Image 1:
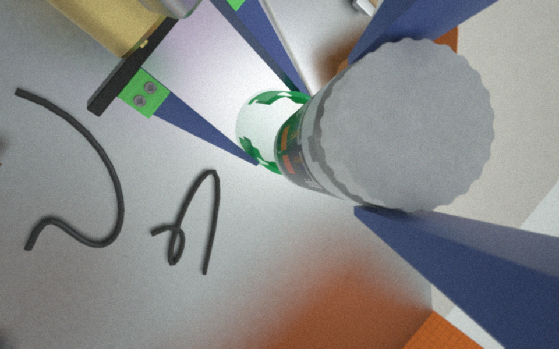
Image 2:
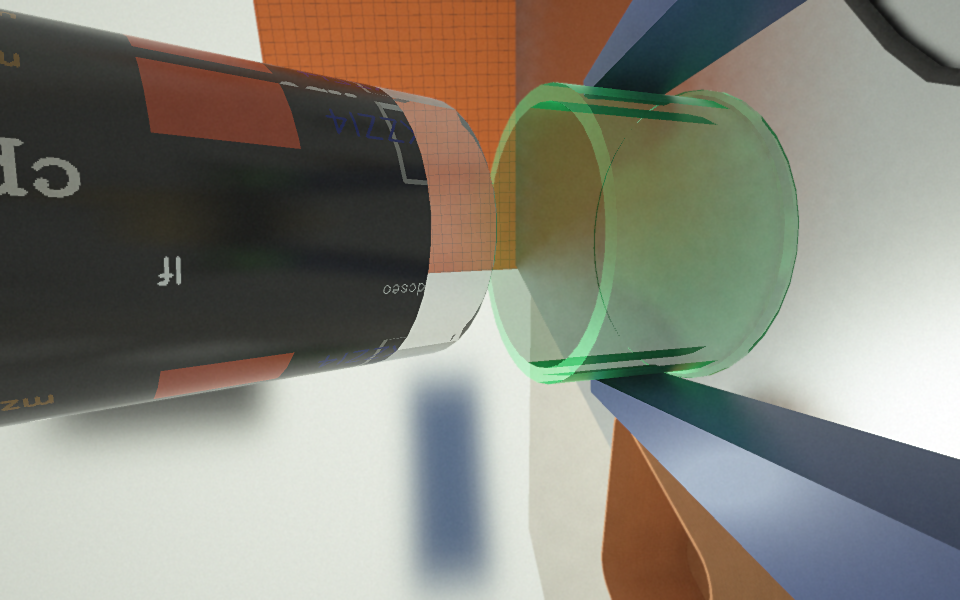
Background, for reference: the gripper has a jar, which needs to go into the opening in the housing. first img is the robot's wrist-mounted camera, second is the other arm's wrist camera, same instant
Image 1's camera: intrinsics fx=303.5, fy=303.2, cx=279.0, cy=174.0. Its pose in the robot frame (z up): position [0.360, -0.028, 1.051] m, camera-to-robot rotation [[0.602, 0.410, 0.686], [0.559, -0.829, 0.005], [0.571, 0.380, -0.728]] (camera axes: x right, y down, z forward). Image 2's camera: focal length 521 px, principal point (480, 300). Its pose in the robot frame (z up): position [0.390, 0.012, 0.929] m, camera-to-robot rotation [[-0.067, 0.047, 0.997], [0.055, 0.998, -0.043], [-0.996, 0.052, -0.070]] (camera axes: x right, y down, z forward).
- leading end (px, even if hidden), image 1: (311, 149)
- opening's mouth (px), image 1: (291, 134)
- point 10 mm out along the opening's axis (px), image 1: (299, 137)
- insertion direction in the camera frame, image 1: [-0.39, -0.26, 0.88]
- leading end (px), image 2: (423, 229)
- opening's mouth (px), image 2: (533, 238)
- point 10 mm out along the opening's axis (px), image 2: (479, 238)
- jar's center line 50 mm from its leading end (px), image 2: (61, 225)
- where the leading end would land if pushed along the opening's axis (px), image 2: (517, 230)
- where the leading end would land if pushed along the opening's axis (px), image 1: (296, 144)

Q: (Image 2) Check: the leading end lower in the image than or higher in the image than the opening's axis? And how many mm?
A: higher, 1 mm

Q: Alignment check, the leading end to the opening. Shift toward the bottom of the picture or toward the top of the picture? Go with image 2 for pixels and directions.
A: down

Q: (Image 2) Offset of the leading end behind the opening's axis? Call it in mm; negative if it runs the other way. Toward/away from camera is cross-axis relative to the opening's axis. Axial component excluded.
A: 7

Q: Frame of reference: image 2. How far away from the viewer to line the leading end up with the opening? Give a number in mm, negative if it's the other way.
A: -7

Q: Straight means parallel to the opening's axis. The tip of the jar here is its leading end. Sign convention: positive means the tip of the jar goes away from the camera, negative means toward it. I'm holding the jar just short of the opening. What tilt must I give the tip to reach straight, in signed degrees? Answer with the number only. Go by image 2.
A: -20

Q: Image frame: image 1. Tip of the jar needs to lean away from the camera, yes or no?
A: No
